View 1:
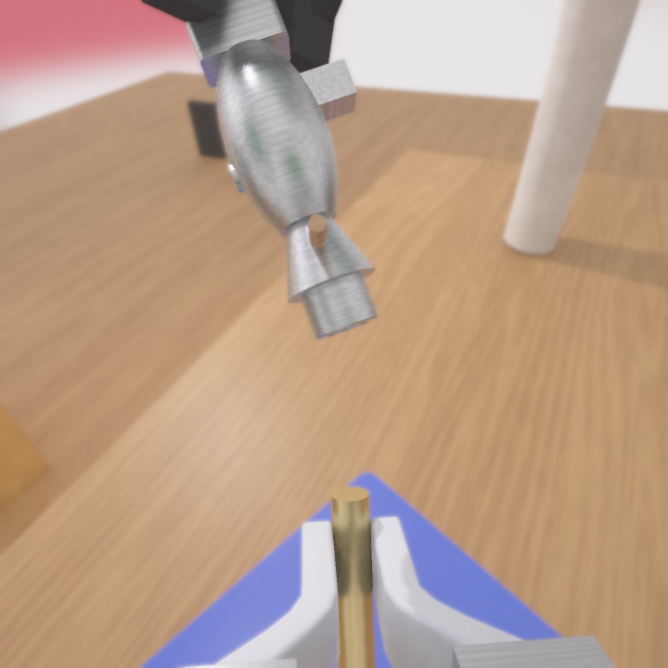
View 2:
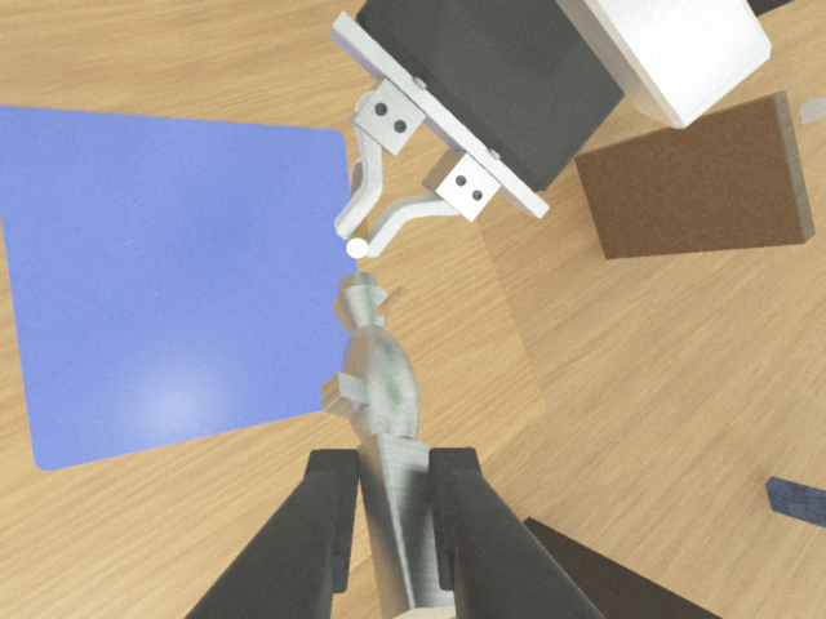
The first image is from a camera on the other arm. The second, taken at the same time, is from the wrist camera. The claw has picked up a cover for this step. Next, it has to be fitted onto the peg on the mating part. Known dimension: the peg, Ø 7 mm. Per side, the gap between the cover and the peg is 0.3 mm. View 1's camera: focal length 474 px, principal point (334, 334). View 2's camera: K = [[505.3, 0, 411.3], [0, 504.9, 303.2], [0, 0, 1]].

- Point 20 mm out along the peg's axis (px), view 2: (356, 275)
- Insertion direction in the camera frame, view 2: [-0.07, -0.51, 0.86]
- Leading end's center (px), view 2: (357, 285)
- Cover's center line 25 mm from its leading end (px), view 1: (298, 197)
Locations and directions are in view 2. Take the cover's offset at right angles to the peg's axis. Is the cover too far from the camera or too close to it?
Too close to the camera, by 1.6 mm.
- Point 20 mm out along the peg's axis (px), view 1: (345, 384)
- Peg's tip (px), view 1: (349, 493)
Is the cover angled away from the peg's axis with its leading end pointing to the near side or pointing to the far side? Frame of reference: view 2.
Near side
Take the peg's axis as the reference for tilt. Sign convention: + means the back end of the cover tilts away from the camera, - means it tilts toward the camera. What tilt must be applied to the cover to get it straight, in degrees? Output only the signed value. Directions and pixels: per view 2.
-16
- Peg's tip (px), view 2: (357, 248)
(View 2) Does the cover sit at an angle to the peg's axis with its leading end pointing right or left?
Left
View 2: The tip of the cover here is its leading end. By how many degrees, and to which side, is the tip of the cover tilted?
10° to the left
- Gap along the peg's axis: 30.0 mm
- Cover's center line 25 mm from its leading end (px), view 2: (371, 353)
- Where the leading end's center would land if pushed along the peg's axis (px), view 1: (354, 496)
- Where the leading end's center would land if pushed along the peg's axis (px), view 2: (359, 244)
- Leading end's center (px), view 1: (347, 329)
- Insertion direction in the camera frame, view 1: [0.04, 1.00, 0.05]
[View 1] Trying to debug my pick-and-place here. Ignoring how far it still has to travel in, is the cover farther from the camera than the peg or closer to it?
Closer
